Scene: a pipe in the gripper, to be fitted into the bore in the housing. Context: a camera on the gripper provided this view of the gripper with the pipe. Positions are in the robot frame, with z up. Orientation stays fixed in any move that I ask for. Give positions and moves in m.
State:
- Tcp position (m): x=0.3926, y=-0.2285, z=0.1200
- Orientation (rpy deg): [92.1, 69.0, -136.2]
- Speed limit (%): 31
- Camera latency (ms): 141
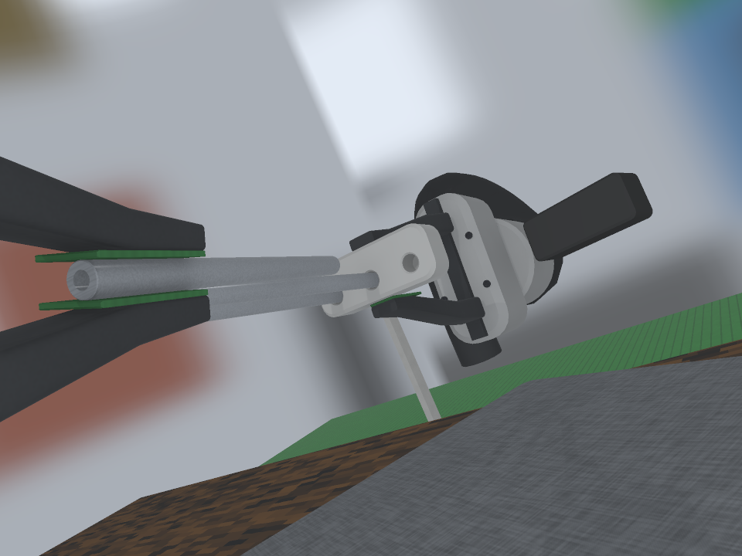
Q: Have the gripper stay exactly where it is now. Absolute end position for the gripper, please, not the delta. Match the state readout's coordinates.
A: x=0.3926, y=-0.2285, z=0.1200
